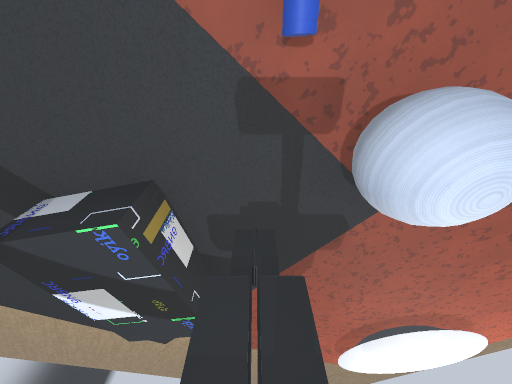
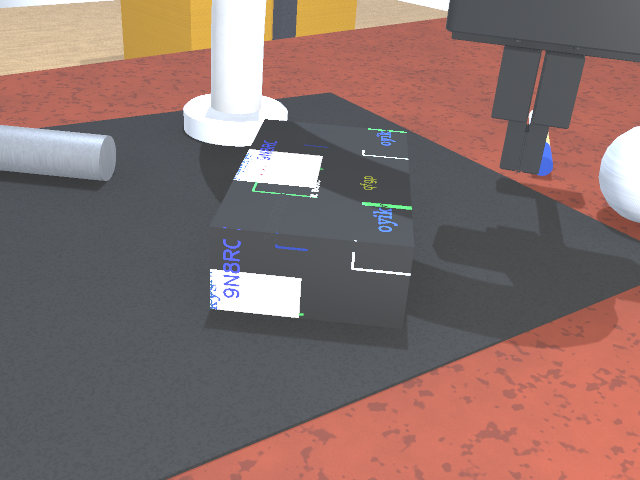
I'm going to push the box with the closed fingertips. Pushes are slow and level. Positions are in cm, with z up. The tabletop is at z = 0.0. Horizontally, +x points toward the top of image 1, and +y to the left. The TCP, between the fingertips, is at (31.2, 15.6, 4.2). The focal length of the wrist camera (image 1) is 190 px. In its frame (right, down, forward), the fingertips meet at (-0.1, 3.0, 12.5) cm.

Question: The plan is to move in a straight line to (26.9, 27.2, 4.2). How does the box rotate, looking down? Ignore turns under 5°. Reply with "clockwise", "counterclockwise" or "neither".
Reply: counterclockwise

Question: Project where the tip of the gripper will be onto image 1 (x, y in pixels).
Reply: (105, 275)

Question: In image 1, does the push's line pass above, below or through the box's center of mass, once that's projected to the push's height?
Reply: Above it

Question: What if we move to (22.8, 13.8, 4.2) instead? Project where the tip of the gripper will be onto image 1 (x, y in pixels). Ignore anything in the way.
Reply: (274, 299)

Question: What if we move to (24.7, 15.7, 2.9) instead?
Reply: (253, 274)

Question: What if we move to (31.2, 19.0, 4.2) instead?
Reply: (201, 237)

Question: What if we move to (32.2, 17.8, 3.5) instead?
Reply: (220, 218)
